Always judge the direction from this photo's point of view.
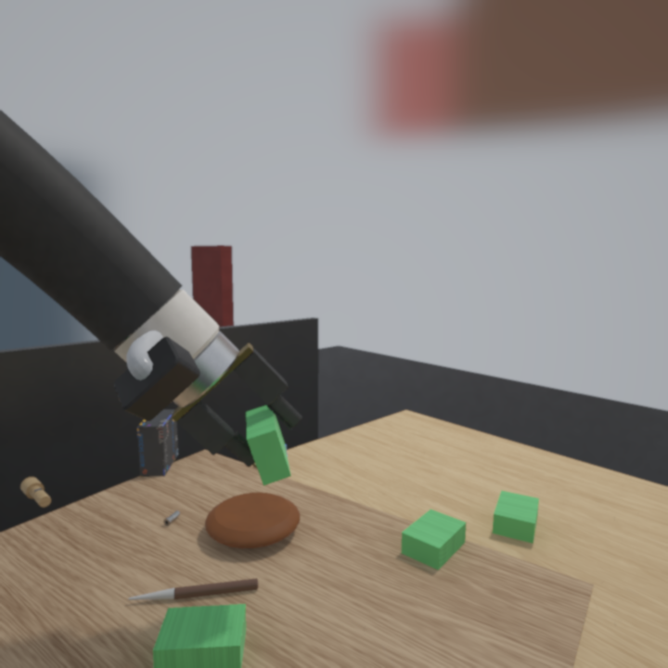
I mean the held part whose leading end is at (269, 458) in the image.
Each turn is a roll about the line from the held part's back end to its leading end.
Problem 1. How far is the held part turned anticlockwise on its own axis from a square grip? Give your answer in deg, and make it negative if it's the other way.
-25
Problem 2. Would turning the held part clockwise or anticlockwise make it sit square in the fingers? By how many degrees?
anticlockwise, 25 degrees
